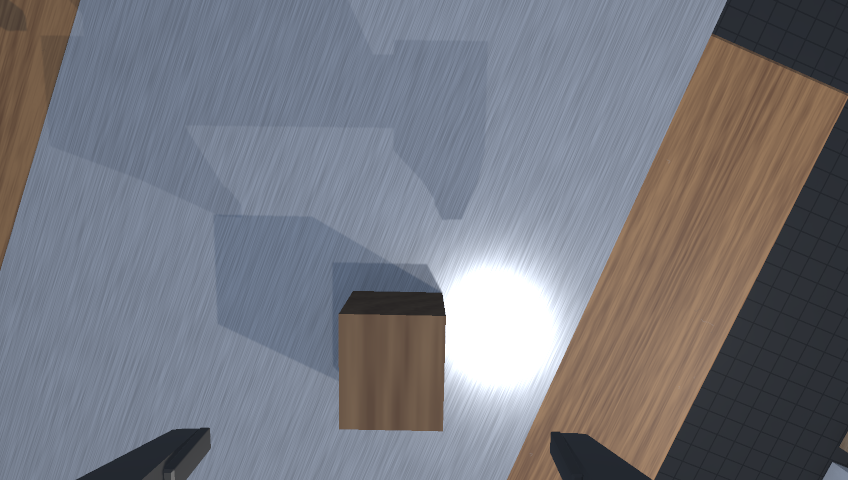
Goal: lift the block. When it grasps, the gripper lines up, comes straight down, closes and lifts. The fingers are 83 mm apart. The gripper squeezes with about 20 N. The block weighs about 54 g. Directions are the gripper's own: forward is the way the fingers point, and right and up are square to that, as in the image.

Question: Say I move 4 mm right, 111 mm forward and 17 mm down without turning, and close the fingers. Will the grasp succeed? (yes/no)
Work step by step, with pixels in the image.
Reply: Open fingertips: (322, 348) and (497, 350)
Their height above the table: 12 mm
Way in: clear.
The fingers overlap it by 28 mm from their tips.
Width at the pads: 43 mm
Once gripped, the pads press on it head-on.
Weight: about 54 g
Center of mass: (394, 355), 1 mm horizontally from the middle of where it's gripped
The pads can hold that.
Answer: yes

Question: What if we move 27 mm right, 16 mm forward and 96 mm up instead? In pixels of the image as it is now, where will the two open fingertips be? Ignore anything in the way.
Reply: (329, 47) and (657, 51)

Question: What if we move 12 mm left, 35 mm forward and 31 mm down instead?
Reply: (224, 469) and (479, 472)
